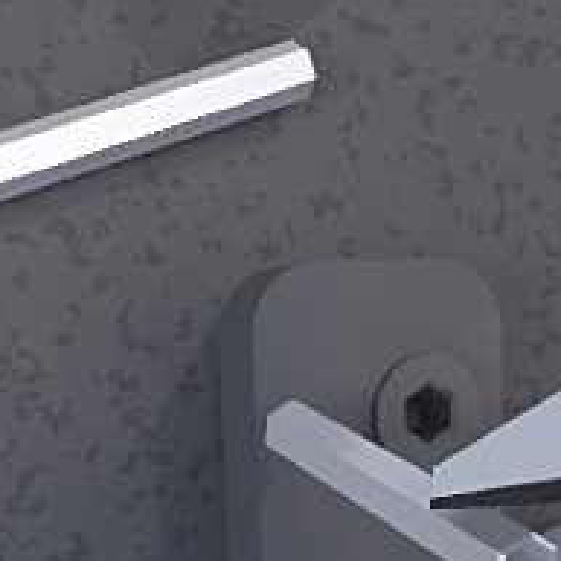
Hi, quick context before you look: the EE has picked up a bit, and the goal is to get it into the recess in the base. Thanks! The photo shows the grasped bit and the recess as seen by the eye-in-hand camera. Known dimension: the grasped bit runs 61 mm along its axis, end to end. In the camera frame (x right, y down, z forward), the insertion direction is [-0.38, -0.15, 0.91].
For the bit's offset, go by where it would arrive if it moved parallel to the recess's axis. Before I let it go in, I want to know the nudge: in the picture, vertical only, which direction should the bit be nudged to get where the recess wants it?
Up
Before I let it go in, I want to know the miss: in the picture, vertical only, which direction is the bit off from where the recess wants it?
Down
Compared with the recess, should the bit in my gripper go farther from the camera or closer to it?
It should go farther from the camera.
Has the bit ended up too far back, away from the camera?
No
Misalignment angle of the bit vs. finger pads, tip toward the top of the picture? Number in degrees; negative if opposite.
+22.3
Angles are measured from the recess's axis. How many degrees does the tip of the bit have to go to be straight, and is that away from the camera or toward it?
5.1°, away from the camera
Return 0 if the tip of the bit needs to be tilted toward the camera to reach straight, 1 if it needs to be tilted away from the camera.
1
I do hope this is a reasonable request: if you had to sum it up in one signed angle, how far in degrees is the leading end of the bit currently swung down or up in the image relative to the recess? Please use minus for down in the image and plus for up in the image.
+11.7°
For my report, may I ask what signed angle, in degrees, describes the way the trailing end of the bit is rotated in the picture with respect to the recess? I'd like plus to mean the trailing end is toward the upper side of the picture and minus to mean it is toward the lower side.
-11.7°
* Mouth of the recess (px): [430, 414]
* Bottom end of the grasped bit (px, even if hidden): [288, 427]
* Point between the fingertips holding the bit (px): [487, 550]
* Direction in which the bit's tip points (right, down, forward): [-0.43, -0.35, 0.83]
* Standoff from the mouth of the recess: 4 mm
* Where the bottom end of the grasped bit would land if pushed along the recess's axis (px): [279, 426]
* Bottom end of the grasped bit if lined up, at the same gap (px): [441, 415]
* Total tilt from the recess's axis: 12.7°
